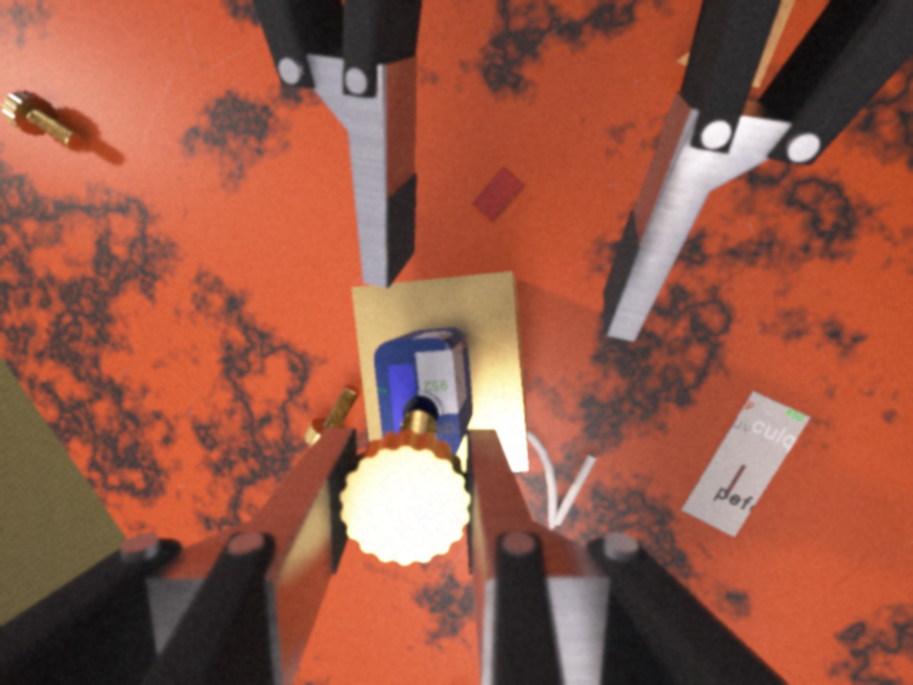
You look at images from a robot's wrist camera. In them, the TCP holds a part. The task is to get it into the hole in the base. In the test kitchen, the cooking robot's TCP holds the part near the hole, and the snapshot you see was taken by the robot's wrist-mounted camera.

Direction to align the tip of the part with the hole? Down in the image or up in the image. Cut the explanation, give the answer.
Up

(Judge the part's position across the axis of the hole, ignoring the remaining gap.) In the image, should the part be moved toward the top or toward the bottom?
Top

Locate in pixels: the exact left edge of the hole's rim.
x=402, y=412

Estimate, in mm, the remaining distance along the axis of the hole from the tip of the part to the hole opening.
10.4 mm

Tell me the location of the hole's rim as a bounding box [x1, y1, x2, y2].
[402, 395, 439, 431]

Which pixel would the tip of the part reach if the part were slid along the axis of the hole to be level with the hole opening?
x=425, y=417

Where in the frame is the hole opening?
x=420, y=413

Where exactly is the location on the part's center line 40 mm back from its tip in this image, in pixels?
x=407, y=493

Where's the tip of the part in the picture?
x=418, y=427

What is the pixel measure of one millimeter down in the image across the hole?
2.8

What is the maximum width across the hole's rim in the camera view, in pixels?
37 px

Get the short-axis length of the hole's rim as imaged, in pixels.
35 px

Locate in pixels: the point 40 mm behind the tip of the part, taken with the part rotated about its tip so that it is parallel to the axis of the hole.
x=378, y=478

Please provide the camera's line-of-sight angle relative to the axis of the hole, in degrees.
21 degrees

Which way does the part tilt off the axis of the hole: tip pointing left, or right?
Left

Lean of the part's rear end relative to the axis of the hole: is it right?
Yes

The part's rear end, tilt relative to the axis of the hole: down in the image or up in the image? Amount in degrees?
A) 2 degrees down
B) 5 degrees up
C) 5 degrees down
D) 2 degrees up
C

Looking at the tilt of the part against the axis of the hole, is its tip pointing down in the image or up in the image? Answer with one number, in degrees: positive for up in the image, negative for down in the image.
5

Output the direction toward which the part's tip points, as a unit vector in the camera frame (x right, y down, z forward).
[-0.02, -0.20, 0.98]
